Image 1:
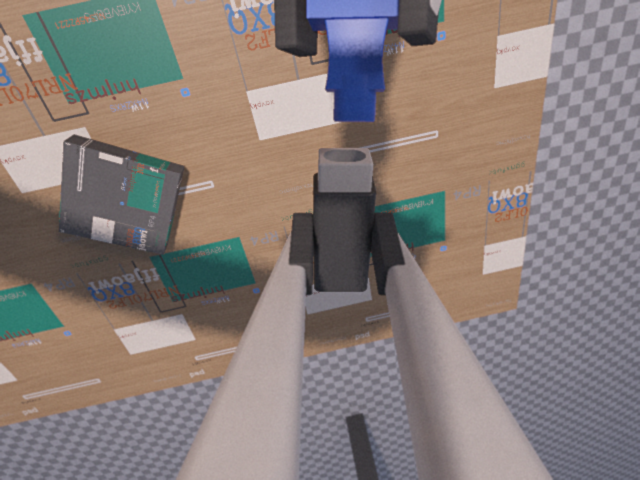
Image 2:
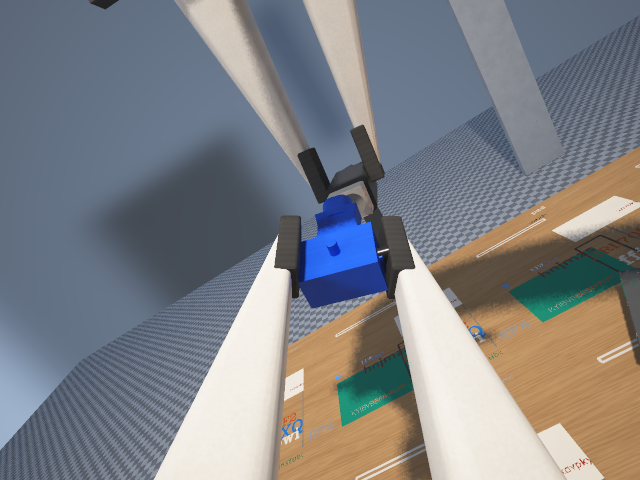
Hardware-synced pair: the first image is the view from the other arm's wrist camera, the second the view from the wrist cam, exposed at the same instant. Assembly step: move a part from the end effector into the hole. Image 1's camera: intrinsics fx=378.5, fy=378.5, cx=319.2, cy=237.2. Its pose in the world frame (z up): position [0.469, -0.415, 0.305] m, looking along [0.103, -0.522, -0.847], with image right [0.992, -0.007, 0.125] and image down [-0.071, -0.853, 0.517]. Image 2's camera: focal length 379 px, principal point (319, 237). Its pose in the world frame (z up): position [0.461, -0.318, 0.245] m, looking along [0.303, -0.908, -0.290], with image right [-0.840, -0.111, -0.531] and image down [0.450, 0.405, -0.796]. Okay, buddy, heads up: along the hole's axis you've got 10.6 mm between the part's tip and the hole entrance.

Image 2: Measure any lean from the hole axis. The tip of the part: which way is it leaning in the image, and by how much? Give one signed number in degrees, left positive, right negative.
12°

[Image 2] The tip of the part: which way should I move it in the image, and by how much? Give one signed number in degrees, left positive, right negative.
-12°

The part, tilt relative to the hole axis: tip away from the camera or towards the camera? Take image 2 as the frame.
towards

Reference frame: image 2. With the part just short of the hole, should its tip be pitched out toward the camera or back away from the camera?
Back away from the camera

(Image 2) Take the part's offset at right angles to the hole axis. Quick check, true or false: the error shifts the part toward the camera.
True

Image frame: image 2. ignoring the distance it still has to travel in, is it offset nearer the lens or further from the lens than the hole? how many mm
nearer the lens, 2.8 mm

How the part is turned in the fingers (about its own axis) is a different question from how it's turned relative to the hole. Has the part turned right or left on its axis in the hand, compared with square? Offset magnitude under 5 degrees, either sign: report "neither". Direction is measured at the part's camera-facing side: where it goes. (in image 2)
left

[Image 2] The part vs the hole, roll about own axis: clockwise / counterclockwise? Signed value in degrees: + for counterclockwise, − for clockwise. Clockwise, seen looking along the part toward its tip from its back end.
-6
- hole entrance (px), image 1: (344, 155)
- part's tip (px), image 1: (353, 121)
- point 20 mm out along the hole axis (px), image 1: (347, 75)
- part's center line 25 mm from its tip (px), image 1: (357, 5)
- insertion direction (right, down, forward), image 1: [0.00, 0.82, 0.57]
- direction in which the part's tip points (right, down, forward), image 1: [-0.01, 0.97, 0.26]
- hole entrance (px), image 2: (349, 206)
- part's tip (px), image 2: (337, 204)
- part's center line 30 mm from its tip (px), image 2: (341, 266)
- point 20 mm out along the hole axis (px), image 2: (345, 224)
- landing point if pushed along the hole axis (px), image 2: (340, 196)
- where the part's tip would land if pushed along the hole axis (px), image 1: (351, 162)

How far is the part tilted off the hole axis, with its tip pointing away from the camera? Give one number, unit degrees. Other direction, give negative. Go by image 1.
-20

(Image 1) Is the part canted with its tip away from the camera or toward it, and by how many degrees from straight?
Tip toward the camera, 20°
